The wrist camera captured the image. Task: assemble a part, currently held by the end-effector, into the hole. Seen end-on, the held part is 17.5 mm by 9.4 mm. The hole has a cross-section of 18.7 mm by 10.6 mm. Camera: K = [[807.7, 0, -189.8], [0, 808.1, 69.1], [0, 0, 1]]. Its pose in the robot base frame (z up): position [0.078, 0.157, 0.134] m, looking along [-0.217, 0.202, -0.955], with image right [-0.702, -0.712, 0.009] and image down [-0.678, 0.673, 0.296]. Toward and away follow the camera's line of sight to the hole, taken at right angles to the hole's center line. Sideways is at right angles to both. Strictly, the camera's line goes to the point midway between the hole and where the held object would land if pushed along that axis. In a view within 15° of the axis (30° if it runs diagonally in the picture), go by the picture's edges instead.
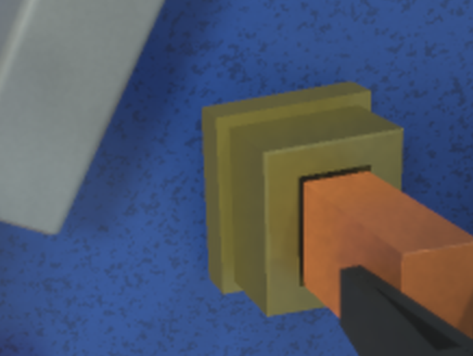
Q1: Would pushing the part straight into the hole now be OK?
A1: Yes. It's lined up and straight, so guide it straight in.
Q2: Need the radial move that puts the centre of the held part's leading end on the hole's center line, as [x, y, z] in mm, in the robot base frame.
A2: [0.2, -0.1, 0.0]
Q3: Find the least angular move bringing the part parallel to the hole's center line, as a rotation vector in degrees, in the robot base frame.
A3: [0, 0, 0]
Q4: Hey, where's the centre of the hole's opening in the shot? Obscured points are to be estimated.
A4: (334, 227)
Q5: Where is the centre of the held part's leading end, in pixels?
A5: (335, 229)
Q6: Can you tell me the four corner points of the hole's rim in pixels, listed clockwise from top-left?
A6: (298, 177), (371, 164), (369, 275), (299, 287)
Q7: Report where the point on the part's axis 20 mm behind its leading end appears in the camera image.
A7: (435, 306)
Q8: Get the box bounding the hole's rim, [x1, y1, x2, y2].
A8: [298, 164, 371, 287]
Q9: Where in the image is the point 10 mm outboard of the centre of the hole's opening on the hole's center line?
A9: (380, 262)
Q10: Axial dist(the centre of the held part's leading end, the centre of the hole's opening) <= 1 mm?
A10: yes
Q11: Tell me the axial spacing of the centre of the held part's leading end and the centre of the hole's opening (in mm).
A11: 0 mm
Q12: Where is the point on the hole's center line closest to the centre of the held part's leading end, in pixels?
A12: (335, 227)
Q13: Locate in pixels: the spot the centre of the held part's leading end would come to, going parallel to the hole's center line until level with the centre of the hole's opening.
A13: (334, 228)
